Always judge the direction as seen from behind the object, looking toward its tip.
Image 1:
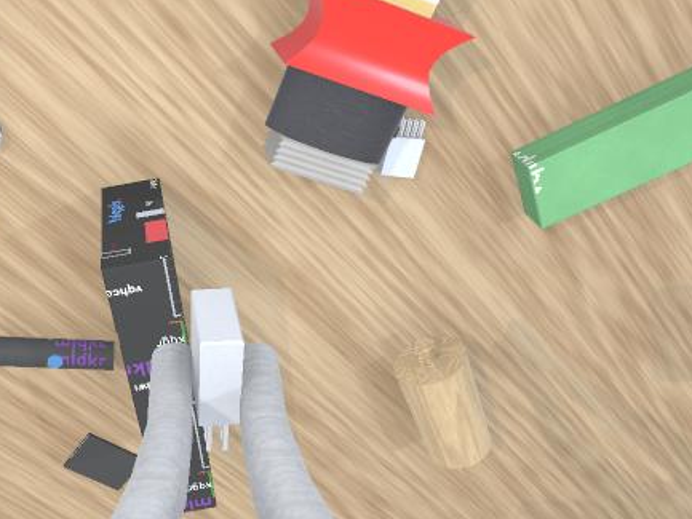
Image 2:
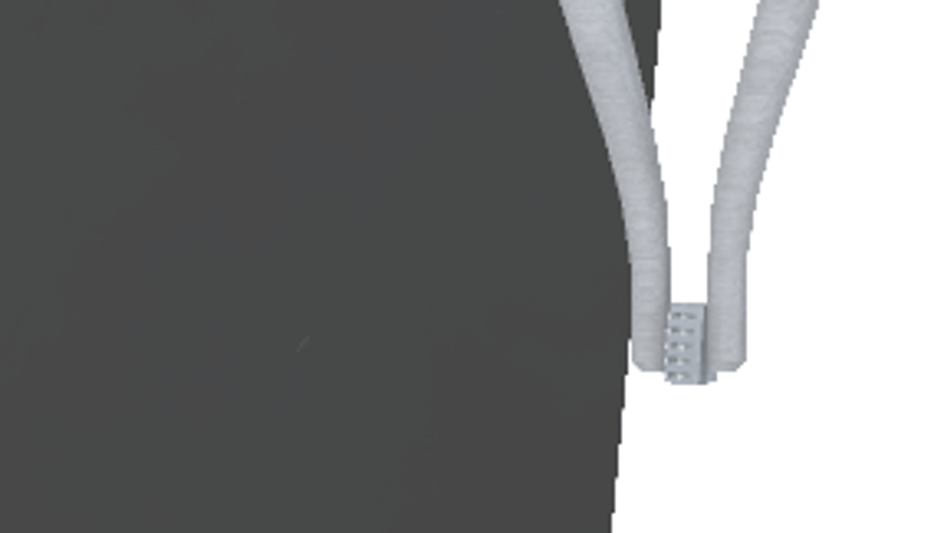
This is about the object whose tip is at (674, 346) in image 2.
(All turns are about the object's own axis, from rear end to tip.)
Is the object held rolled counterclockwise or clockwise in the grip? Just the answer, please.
Counterclockwise
